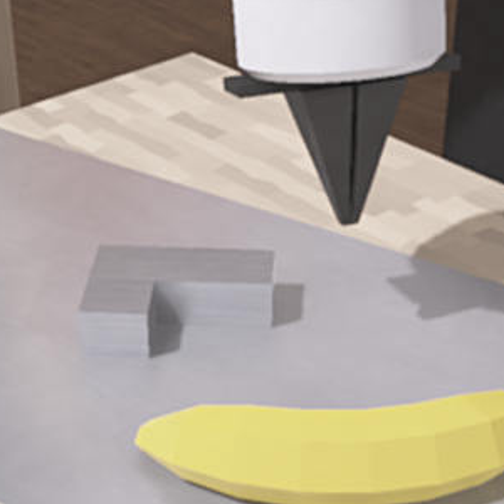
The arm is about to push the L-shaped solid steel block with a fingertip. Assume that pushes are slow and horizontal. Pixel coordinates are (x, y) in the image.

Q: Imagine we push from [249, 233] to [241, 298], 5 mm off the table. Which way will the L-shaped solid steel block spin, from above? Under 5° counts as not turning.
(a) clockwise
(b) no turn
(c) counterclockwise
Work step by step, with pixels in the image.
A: In the image, it goes mostly down.
The center of mass is at [167, 293]. Projected to the push's height, it's at [168, 306].
The push's line passes right of the center of mass.
Pushing down, right of the center of mass, turns it clockwise.
Answer: a
